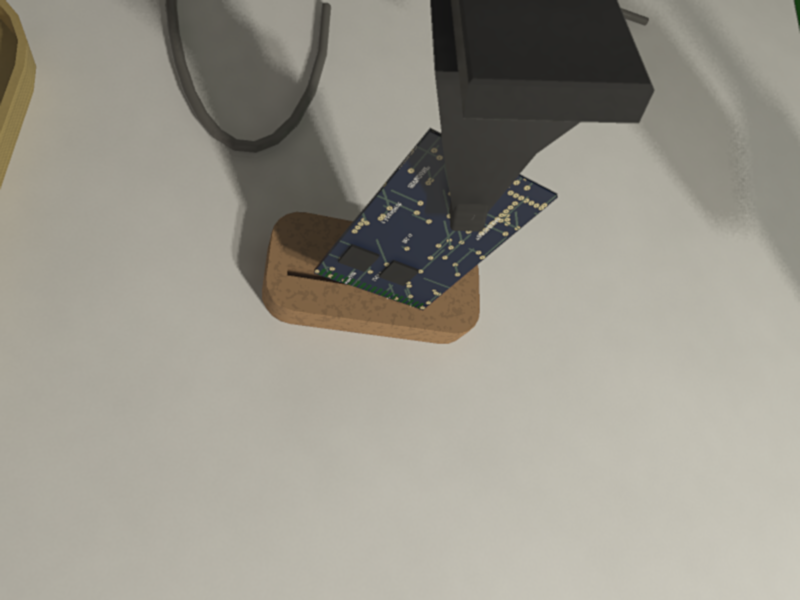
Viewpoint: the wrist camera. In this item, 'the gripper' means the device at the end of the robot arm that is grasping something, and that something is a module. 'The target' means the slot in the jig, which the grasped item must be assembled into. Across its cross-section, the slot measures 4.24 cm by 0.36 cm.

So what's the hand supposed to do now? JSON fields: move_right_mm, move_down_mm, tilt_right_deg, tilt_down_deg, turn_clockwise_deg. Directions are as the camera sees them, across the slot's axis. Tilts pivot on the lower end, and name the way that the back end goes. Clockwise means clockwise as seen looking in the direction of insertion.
{"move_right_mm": -5.3, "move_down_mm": -5.4, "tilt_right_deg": -14, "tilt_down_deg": 10, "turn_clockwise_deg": -3}

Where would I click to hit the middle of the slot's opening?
[350, 280]

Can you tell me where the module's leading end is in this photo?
[370, 291]

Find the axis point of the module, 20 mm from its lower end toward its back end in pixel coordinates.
[403, 258]

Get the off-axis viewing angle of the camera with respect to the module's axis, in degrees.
44

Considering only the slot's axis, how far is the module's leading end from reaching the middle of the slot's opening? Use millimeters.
6 mm

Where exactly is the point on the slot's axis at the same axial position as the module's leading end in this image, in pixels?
[355, 273]

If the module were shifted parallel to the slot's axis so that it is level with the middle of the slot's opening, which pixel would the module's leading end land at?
[366, 297]
